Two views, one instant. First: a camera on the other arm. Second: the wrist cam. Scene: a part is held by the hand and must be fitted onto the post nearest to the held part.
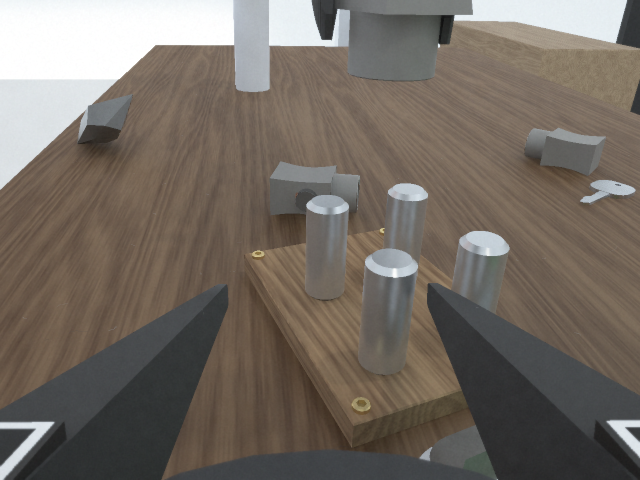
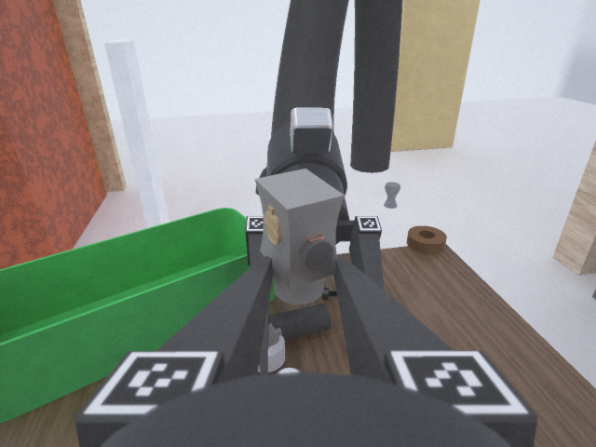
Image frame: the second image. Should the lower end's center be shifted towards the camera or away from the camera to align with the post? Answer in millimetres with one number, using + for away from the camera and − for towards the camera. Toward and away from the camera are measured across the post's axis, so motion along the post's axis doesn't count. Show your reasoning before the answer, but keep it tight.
The second image: lower end at [298, 288], post at [289, 377]
The first image: lower end at [390, 74], post at [391, 258]
Let g be the gap along the axis, d the offset away from the second image's camera, and s the offset to the right in the second image
s ≈ 5.8 mm
In the second image it looks 38.4 mm out along the axis: 0.63 g + 0.77 d - 0.02 s = 38.4
In the first image it looks 48.7 mm out along the axis: 0.88 g - 0.48 d - 0.07 s = 48.7
Solving: g = 57.4 mm, d = 3.0 mm
Answer: -3.0
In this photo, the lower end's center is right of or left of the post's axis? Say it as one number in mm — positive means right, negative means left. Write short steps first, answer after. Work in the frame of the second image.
Lower end at [298, 288], post at [289, 377]
Gap along the axis ≈ 57.5 mm
Pushed straight on, it lands at [300, 373]
Its miss has a component of 10.8 px right
Scale that way ≈ 1.87 px/mm
Offset = 10.8 / 1.87 = 5.8 mm
Answer: 5.8
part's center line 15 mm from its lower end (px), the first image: [395, 13]
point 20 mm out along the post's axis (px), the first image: [397, 200]
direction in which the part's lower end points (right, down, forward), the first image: [-0.03, 0.90, 0.43]
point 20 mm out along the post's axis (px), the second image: [288, 350]
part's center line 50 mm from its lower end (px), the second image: [297, 190]
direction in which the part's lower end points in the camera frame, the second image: [0.01, 0.87, 0.50]
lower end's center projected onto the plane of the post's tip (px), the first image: [374, 261]
